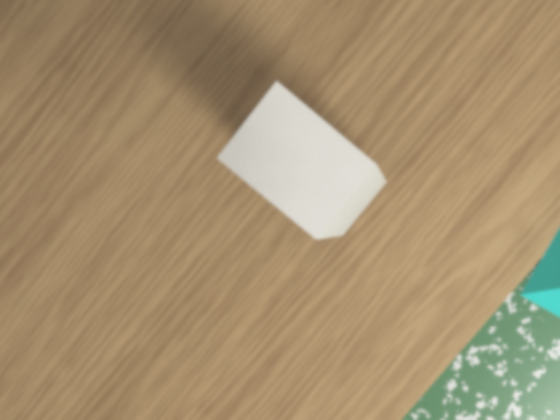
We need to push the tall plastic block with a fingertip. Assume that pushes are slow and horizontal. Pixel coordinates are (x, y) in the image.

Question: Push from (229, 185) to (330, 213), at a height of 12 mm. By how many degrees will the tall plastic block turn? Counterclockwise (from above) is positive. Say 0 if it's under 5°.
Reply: 16
